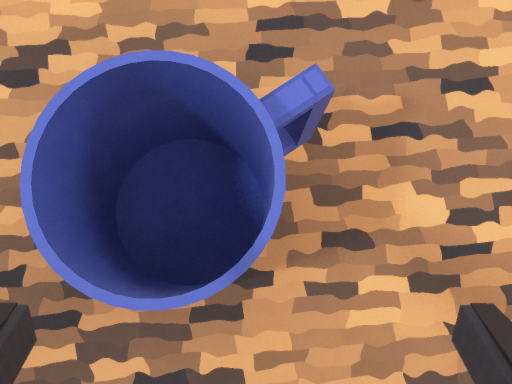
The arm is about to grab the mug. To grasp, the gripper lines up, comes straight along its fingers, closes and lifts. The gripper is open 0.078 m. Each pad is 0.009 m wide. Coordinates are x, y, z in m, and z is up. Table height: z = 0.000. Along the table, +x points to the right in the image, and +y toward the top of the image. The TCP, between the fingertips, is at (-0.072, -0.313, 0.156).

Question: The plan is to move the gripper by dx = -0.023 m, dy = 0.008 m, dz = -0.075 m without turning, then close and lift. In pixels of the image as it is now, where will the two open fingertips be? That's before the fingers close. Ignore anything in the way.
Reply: (64, 270) and (293, 271)

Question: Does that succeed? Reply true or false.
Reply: false

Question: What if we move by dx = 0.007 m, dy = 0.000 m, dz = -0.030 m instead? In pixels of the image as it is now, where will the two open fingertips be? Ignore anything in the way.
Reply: (114, 307) and (430, 307)
